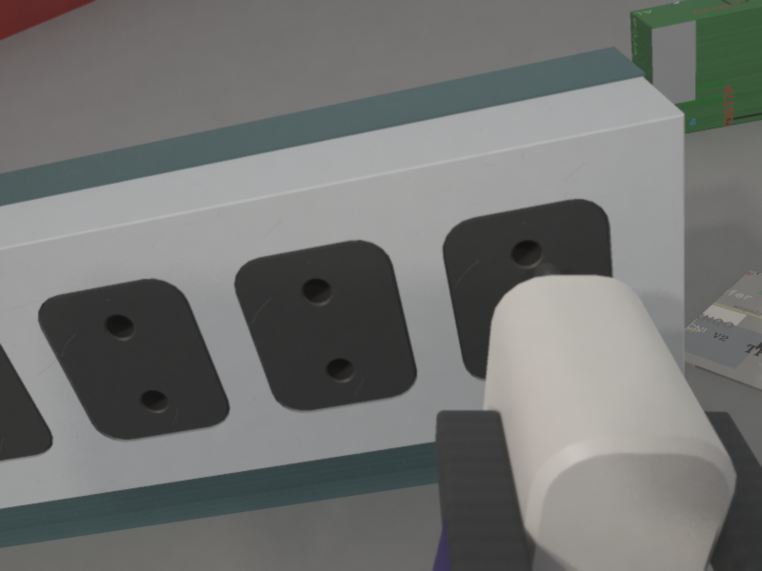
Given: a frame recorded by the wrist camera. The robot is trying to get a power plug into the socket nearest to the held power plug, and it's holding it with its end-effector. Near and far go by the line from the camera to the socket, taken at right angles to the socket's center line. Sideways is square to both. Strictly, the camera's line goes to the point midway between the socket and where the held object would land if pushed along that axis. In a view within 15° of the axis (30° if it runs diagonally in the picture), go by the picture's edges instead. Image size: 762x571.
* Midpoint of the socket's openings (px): (532, 297)

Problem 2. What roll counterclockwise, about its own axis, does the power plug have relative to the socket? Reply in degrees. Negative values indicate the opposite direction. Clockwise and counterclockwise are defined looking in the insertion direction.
-12

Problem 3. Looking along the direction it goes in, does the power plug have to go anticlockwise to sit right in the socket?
Yes
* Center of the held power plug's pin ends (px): (539, 317)

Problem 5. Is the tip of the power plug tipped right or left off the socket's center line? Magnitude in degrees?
0 deg
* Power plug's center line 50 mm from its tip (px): (612, 536)
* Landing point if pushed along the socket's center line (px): (533, 298)
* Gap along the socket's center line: 7 mm

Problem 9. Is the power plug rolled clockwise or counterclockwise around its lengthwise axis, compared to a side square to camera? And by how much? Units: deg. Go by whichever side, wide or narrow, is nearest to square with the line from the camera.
Clockwise, 21 deg

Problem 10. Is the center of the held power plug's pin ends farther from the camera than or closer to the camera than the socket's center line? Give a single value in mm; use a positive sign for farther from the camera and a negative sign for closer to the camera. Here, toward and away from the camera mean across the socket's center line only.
0
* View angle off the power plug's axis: 35 deg
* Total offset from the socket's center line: 0 mm
